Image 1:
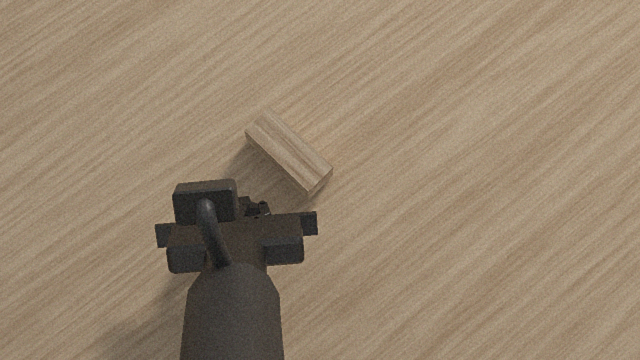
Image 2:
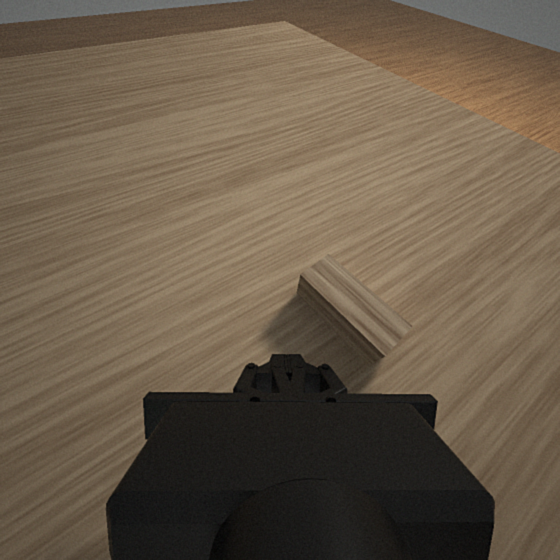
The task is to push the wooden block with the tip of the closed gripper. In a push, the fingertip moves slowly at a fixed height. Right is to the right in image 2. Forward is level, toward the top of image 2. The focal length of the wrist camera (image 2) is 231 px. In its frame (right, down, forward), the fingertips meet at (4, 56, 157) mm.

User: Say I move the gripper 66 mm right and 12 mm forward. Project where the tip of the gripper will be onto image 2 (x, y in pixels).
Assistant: (377, 345)

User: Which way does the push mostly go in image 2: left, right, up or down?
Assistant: right

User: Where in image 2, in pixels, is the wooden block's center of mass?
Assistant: (347, 307)

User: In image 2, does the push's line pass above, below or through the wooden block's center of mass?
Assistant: Below it

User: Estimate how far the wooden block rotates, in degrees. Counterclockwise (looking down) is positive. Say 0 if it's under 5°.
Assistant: 24

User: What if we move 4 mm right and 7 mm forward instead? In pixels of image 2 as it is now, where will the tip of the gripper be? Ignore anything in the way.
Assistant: (291, 352)
